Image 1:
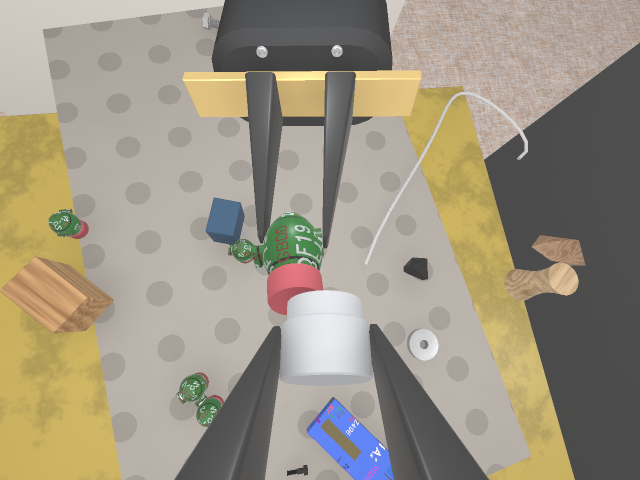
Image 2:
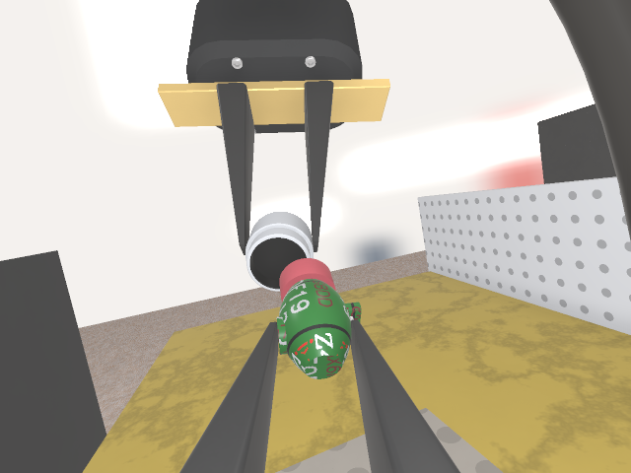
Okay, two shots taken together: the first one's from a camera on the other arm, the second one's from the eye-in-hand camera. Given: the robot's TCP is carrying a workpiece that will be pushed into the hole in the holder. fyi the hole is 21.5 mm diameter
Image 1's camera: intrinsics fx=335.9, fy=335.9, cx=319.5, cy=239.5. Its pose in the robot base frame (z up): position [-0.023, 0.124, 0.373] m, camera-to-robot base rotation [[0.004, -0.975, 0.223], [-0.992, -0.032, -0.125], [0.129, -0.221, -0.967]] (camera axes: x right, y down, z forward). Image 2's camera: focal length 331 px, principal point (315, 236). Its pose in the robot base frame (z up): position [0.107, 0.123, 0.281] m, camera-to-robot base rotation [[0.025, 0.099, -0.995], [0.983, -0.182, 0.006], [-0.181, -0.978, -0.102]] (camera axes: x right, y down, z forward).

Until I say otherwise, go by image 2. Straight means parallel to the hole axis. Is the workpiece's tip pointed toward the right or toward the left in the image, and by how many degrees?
Toward the left, 7°

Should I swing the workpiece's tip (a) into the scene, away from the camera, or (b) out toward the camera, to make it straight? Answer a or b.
a

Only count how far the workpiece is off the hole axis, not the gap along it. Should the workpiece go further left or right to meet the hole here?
left

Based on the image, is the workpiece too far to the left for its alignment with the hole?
No

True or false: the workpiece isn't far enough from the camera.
False

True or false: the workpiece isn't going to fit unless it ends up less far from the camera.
True
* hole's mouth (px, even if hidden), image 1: (324, 303)
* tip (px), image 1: (296, 302)
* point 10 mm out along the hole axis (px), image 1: (324, 275)
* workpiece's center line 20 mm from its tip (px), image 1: (292, 257)
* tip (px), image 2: (305, 277)
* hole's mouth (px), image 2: (278, 264)
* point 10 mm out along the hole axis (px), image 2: (277, 276)
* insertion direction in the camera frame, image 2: [-0.05, -0.37, 0.93]
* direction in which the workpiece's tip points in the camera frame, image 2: [-0.16, -0.55, 0.82]
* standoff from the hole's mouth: 2 mm
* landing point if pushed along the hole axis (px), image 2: (305, 275)
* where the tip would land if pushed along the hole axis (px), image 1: (296, 308)

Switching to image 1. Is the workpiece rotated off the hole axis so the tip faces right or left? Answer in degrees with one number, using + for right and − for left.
5

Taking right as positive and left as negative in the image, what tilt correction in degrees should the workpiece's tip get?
-5°

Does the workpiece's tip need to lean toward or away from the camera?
It needs to lean away from the camera.

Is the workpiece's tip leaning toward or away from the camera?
It's leaning toward the camera.
